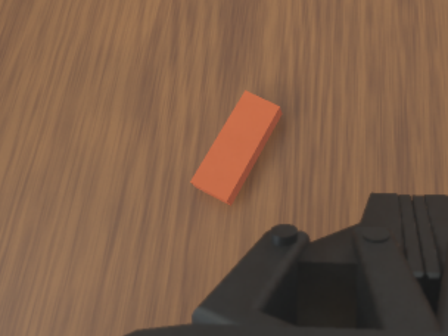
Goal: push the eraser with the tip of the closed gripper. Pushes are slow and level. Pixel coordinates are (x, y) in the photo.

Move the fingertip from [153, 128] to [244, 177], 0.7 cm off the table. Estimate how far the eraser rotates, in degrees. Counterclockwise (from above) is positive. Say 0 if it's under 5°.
65
